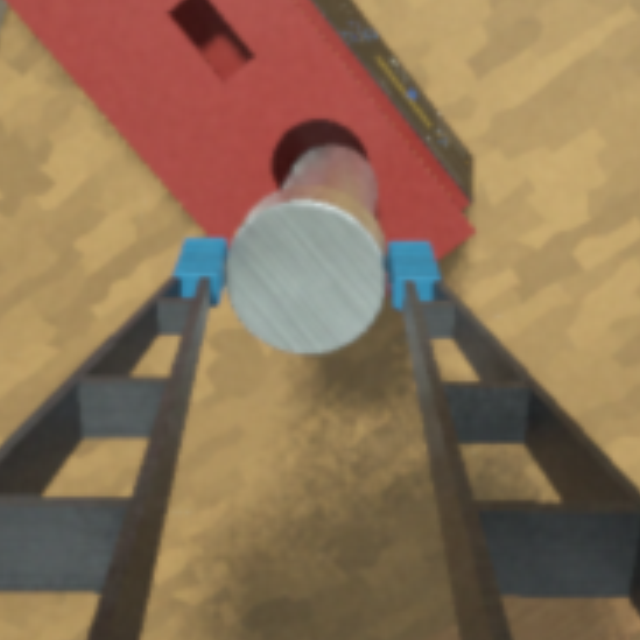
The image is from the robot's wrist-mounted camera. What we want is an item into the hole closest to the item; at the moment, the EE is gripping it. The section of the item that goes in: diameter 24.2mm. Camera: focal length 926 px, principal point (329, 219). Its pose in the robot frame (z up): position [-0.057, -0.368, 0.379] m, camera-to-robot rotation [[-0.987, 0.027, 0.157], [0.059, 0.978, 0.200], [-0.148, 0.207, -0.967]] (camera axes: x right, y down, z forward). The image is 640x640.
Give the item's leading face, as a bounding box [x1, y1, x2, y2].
[288, 145, 377, 232]

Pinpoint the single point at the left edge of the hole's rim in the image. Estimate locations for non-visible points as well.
(271, 166)

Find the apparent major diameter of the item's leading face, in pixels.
89 px

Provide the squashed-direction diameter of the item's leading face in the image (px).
86 px

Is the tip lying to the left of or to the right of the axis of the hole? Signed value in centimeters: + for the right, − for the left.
0.37

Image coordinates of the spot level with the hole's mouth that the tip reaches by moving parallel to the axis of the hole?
(333, 187)

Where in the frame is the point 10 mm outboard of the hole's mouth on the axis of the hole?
(316, 176)

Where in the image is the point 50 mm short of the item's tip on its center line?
(314, 247)

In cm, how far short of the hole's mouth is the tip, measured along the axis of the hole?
Hard to tell when looking along the axis: probably 0.00 to 0.90 cm. A side view would settle it.

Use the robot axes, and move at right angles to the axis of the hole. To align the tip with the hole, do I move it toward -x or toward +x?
+x

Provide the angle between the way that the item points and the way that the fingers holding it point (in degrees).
7°

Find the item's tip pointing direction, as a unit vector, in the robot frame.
[0.06, -0.08, -0.99]

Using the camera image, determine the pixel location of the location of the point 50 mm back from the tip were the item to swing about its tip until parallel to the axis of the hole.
(314, 247)

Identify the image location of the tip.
(332, 189)

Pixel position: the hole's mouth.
(320, 167)

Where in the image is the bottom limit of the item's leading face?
(332, 232)

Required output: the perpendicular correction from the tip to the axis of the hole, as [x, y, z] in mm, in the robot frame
[3.3, -5.6, 0.7]

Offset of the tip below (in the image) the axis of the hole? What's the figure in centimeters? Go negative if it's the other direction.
0.53

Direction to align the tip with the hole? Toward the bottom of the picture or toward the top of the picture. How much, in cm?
up, 0.53 cm

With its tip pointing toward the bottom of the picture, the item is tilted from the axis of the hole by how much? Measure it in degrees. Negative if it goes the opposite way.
0

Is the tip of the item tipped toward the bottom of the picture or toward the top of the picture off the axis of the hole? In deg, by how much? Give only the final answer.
0°

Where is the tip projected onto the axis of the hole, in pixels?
(319, 169)

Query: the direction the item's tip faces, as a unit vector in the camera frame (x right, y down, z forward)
[0.08, -0.29, 0.95]

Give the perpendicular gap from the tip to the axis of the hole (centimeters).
0.65 cm
